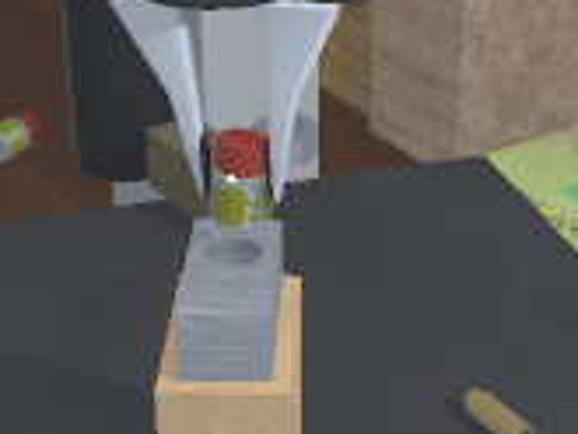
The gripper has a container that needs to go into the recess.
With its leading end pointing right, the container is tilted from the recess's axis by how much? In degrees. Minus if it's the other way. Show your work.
Leading end at (235, 222)
30 mm back along its center line: (241, 155)
If it were straight, that would be at (233, 155)
The difference has a component of 8.3 px right
At about 2.56 px/mm, that's 8.3 / 2.56 = 3.2 mm
Its back end leans asin(3.2 / 30) = 6° that way, so its leading end points left
Answer: -6
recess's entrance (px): (233, 252)
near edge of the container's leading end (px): (235, 233)
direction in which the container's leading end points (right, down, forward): [-0.14, 0.87, 0.47]
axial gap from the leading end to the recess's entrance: 12.4 mm
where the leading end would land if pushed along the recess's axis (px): (235, 249)
